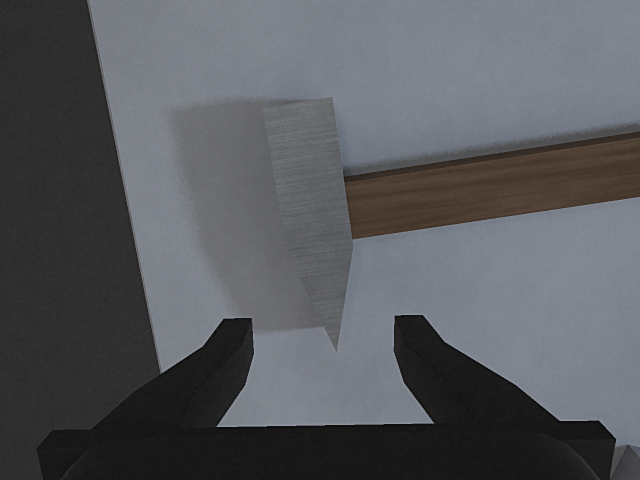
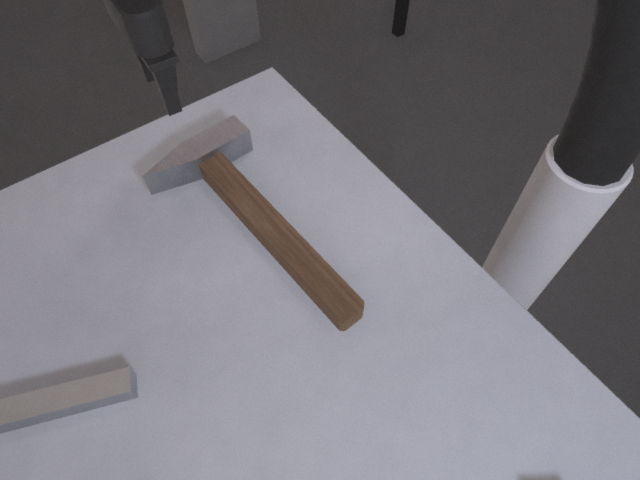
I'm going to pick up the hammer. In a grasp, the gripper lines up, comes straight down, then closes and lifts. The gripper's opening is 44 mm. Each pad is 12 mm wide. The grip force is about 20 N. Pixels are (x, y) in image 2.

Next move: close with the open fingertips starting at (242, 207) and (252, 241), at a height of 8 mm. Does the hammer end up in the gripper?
No
